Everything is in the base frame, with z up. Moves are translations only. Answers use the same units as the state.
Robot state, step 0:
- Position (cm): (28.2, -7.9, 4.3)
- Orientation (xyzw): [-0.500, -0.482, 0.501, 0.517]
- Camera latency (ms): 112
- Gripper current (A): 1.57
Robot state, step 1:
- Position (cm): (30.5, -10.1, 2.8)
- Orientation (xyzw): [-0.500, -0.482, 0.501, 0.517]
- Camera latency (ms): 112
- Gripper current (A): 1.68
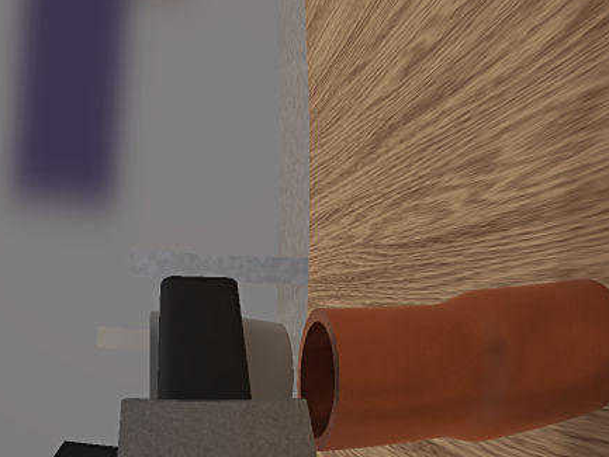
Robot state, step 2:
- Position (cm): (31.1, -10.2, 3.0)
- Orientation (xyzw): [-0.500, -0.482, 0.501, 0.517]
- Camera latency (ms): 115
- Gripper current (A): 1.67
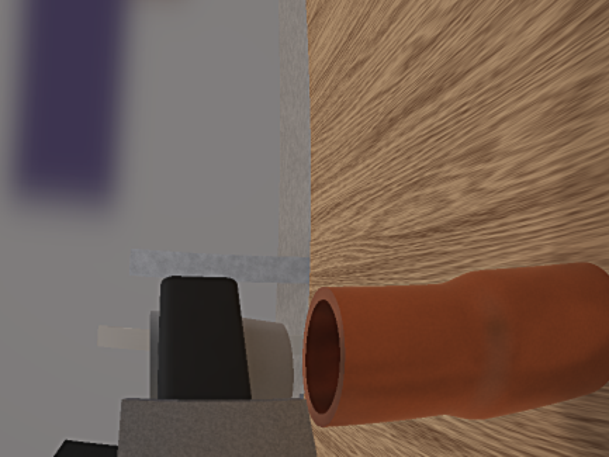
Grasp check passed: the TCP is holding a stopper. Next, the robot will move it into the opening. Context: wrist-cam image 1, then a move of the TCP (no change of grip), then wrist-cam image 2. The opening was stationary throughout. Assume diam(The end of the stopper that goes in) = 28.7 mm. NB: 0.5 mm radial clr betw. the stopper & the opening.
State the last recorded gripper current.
1.67 A
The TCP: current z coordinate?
3.0 cm
